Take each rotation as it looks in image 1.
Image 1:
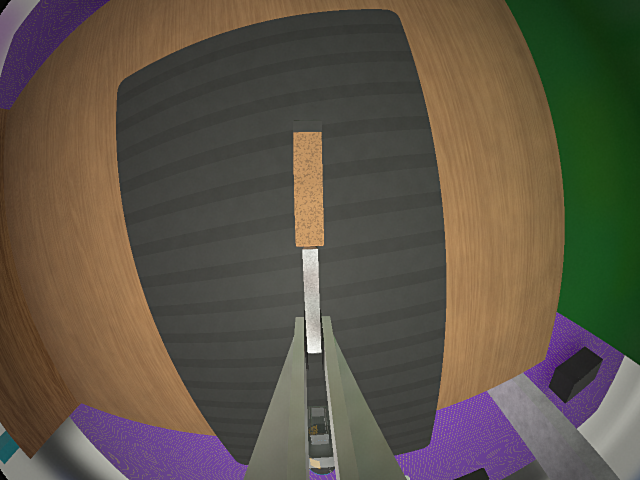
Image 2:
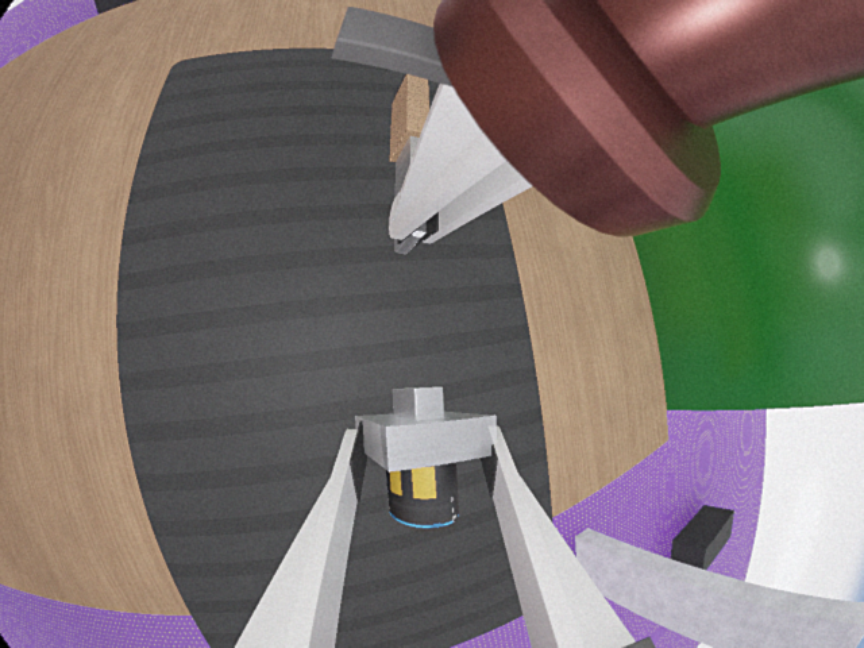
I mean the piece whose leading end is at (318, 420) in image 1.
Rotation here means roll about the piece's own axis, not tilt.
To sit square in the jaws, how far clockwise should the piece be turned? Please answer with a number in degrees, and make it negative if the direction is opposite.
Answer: +22.0
